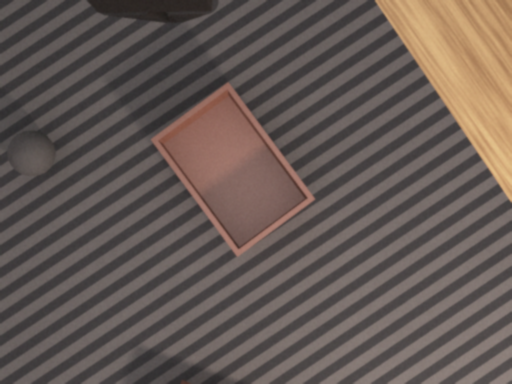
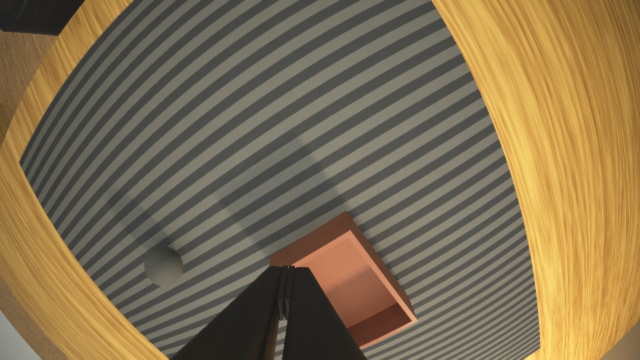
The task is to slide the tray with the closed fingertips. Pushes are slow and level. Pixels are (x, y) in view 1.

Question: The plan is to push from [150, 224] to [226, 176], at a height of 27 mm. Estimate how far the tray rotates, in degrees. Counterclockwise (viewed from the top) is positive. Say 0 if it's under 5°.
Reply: 0
